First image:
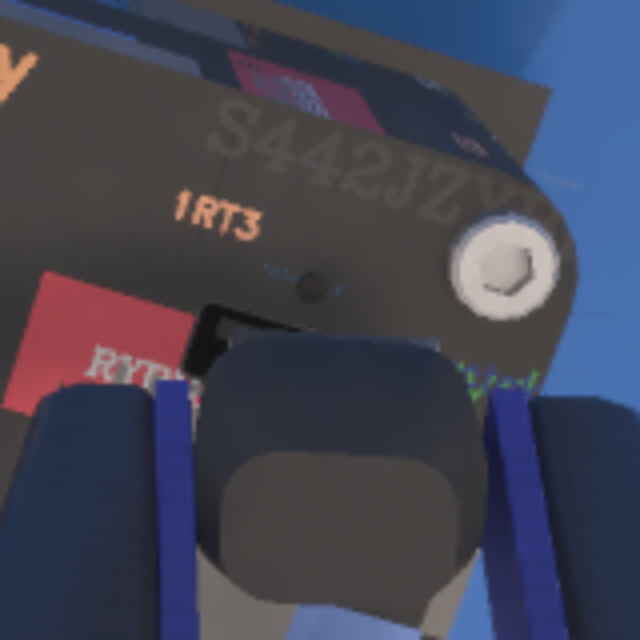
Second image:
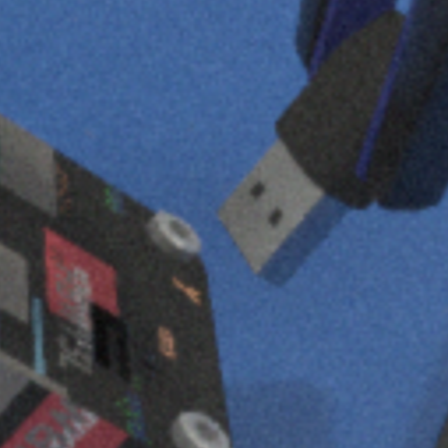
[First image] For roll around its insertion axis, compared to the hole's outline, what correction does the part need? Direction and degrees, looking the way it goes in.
Clockwise 15.5°
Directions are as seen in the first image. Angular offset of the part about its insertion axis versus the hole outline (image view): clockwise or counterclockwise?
counterclockwise
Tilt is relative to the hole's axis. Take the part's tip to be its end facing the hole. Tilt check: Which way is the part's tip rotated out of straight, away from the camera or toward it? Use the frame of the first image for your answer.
The tip is rotated 3.7° away from the camera.
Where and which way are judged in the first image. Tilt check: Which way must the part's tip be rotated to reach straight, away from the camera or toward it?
The tip must be rotated 3.7° toward the camera.
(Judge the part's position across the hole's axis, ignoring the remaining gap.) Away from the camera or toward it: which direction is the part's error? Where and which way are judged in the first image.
Toward the camera.
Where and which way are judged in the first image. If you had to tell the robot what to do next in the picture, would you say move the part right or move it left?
I'd say move it left.
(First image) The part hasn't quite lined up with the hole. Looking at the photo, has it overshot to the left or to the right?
It has overshot to the right.
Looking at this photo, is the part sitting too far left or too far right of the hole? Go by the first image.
It's sitting too far right.
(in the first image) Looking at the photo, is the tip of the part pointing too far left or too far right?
It's pointing too far right.
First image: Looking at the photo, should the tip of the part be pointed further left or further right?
It should be pointed further left.
